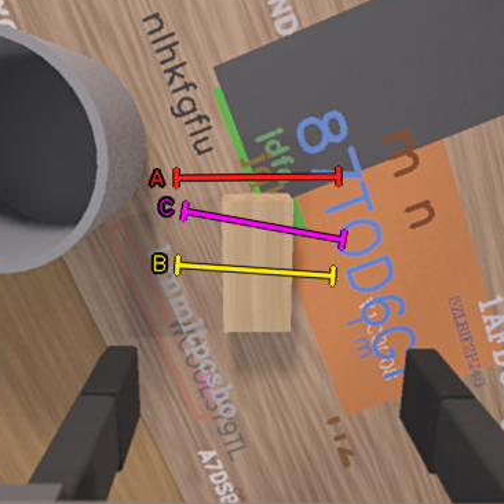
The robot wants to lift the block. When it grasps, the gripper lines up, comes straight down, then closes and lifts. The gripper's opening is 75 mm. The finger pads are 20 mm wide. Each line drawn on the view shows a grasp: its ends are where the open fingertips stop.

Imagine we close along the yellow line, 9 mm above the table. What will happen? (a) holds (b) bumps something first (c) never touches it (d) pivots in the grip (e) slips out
a
